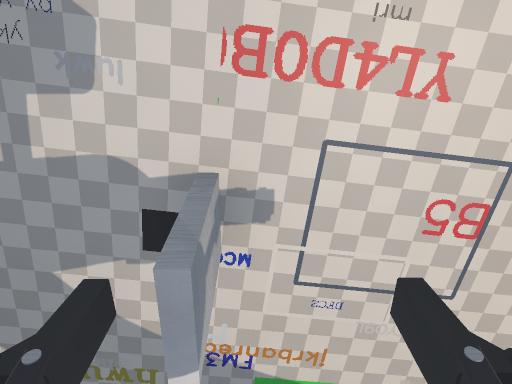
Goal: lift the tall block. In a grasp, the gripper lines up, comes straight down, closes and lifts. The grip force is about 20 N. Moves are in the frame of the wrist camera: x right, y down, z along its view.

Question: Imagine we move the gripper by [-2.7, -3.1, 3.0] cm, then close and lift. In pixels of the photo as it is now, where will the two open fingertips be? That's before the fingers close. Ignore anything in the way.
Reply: [84, 211] and [310, 211]

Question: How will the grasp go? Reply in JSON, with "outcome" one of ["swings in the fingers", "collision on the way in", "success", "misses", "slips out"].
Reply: {"outcome": "success"}

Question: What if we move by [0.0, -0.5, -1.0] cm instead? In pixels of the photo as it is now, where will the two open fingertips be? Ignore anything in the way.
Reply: [101, 292] and [404, 291]

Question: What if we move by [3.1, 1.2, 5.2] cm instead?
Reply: [211, 289] and [408, 288]

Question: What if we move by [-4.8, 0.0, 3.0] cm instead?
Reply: [41, 277] and [267, 276]

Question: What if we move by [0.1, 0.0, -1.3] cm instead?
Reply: [99, 310] and [412, 308]

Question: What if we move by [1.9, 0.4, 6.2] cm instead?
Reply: [193, 269] and [381, 268]

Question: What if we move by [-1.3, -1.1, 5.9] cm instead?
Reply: [137, 244] and [327, 244]

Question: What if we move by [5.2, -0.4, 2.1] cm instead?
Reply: [248, 273] and [488, 272]

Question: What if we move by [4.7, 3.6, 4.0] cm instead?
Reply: [239, 342] and [451, 341]
